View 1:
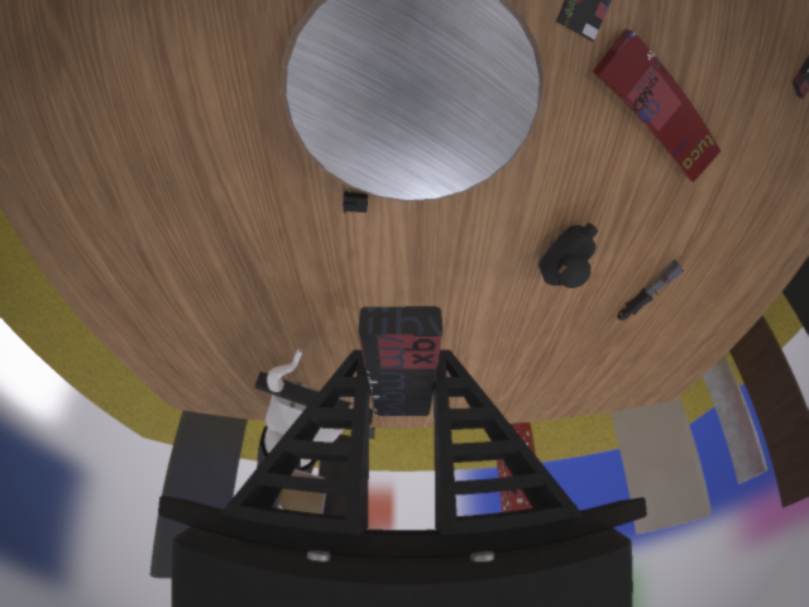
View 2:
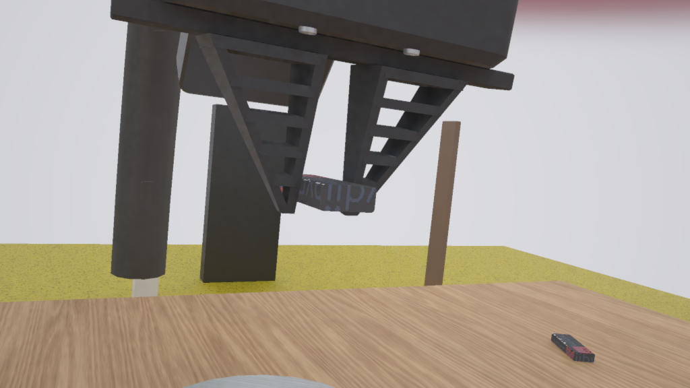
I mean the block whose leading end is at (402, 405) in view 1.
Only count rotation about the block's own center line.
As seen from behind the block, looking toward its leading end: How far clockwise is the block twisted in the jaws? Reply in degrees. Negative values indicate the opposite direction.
0
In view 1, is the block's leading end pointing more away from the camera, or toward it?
away
